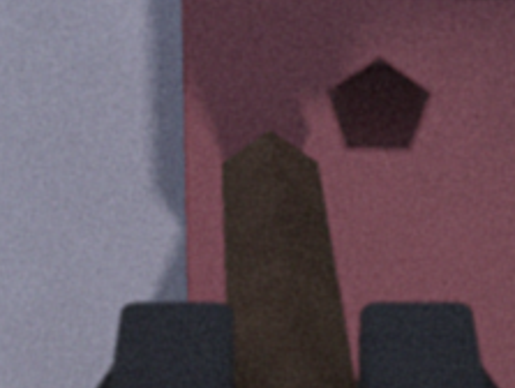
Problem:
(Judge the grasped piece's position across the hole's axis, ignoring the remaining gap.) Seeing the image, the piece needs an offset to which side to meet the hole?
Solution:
The right

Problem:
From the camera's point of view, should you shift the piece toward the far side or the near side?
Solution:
The near side

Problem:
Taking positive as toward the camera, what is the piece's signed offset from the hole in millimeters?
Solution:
-6 mm

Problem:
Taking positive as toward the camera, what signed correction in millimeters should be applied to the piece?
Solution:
+6 mm

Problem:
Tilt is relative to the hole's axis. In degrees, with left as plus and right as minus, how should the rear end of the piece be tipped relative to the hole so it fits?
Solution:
+5°

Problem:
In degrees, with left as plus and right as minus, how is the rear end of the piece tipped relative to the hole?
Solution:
-5°

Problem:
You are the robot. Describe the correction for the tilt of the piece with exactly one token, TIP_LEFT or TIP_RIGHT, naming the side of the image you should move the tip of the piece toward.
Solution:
TIP_RIGHT
